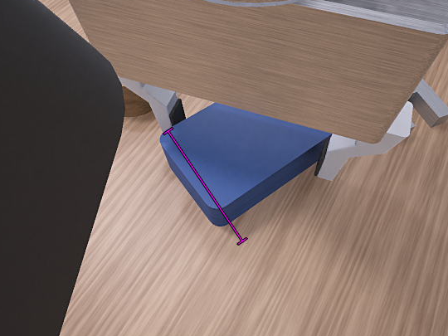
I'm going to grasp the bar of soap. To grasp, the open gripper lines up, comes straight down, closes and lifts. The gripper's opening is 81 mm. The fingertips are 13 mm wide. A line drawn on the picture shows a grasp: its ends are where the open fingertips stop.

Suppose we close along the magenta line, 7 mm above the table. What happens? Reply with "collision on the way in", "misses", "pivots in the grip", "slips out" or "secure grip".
secure grip
